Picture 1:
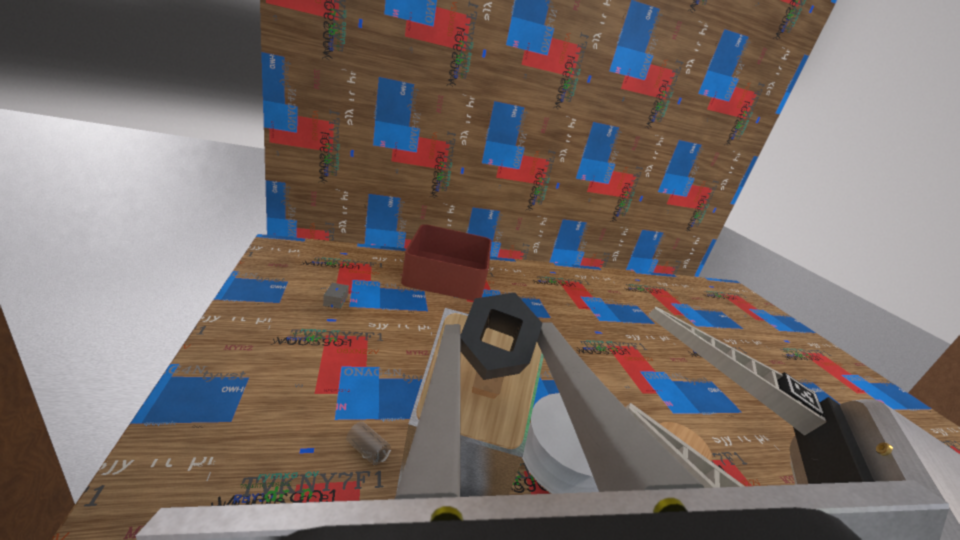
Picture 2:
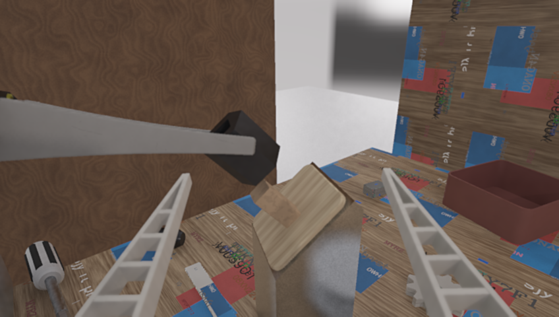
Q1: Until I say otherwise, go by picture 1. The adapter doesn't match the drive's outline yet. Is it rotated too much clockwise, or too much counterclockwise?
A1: It's rotated too much clockwise.
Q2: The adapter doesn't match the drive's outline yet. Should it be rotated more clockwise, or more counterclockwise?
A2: It should be rotated more counterclockwise.
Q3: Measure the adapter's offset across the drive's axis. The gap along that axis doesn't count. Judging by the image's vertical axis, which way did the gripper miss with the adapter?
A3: Up
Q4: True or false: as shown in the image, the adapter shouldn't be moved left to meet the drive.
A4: False
